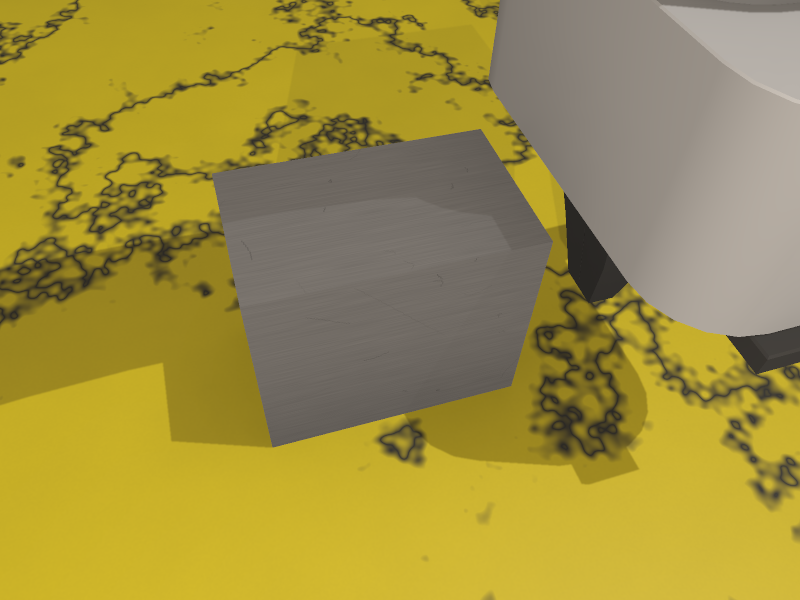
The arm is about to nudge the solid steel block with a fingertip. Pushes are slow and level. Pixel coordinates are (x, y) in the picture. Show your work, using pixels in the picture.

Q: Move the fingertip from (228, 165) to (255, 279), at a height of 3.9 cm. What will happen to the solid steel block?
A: Center of mass: (375, 289)
Looking along the push, its line passes 3.0 cm right of the center of mass.
Pushing on the right turns it counterclockwise.
Answer: It slides, and turns counterclockwise by about 30° (seen from above).
